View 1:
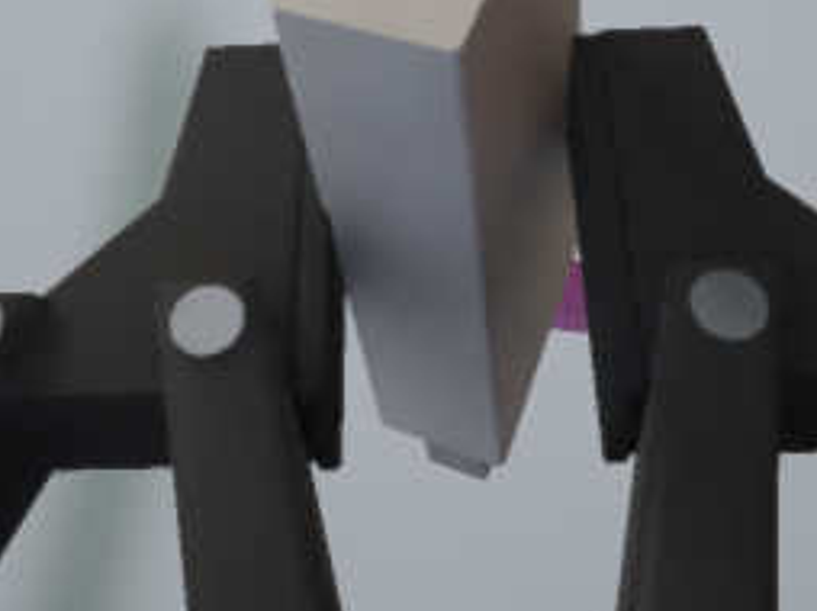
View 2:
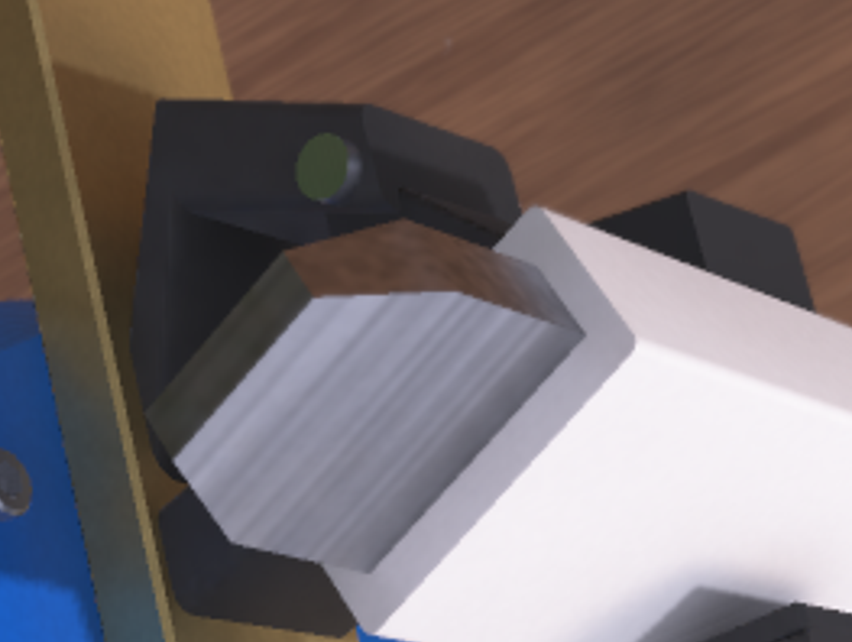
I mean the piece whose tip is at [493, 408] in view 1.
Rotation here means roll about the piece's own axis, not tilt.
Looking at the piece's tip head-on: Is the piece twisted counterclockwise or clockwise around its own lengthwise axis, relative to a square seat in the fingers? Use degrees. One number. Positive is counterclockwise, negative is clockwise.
22
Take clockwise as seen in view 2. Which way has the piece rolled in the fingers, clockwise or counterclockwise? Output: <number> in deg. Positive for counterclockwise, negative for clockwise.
22
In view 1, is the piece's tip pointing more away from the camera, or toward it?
Away
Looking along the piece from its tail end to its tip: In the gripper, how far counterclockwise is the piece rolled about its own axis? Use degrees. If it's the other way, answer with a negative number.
-22
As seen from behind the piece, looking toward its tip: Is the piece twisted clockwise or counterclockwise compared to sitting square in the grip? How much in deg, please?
22 deg clockwise
